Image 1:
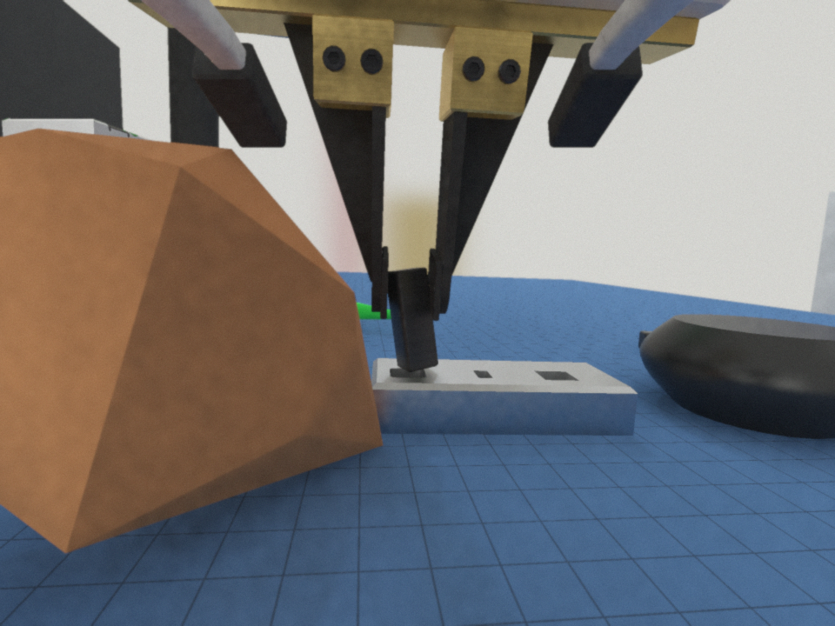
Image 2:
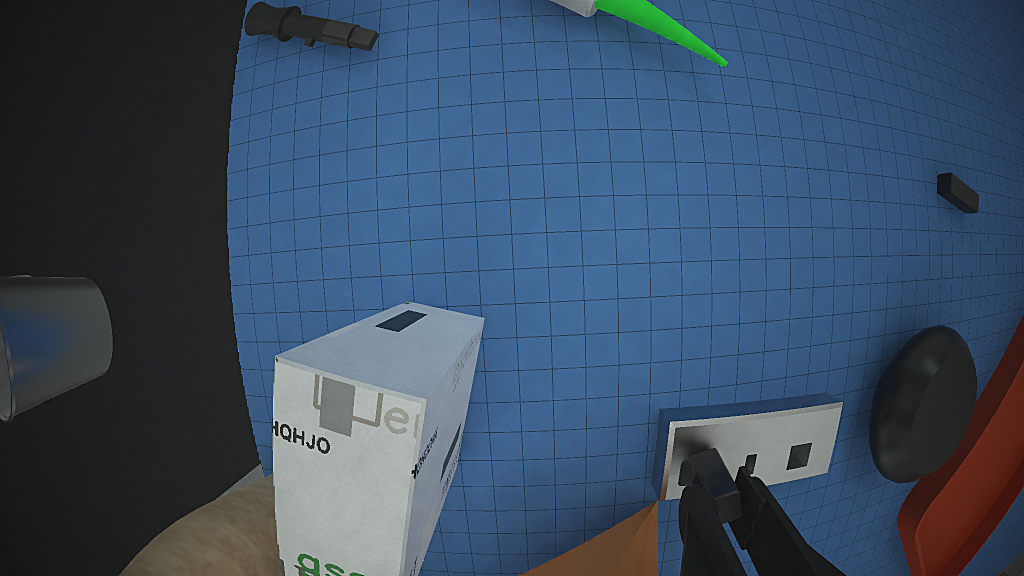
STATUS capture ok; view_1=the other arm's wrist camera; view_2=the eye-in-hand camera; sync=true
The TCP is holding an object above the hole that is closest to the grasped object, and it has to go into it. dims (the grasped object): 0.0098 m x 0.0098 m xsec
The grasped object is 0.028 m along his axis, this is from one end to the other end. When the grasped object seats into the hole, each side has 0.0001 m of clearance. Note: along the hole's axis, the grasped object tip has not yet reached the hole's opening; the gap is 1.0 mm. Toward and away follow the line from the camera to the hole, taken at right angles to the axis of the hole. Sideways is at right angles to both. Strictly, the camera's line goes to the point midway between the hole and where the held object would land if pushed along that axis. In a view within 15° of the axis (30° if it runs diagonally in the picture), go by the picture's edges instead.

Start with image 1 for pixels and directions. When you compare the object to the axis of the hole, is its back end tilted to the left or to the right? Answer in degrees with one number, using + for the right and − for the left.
-9
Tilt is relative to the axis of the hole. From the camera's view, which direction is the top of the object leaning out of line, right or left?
Left
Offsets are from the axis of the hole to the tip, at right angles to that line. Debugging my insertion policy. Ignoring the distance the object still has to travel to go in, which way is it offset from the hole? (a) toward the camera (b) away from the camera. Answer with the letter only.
b
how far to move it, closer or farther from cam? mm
closer, 4 mm
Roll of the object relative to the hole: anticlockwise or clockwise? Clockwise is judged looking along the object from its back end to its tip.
anticlockwise
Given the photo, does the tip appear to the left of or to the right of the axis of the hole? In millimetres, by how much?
right, 3 mm
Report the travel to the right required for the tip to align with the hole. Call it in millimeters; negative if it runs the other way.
-3
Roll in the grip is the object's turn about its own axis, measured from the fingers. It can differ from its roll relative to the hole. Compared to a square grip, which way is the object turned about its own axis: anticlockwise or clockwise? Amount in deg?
anticlockwise, 19°
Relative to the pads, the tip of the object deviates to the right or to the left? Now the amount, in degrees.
right, 9°
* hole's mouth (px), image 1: [407, 372]
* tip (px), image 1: [417, 366]
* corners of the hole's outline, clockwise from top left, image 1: [389, 367], [423, 368], [427, 378], [390, 377]
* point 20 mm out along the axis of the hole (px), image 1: [410, 302]
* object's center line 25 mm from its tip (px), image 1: [406, 280]
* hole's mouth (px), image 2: [693, 472]
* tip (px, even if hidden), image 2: [704, 463]
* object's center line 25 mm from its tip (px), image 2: [722, 504]
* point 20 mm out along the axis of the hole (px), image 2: [715, 504]
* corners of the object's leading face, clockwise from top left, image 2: [689, 456], [715, 448], [719, 470], [694, 478]
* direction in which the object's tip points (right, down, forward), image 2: [0.21, -0.07, 0.98]
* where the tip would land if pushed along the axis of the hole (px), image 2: [703, 462]
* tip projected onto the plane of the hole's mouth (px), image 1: [417, 369]
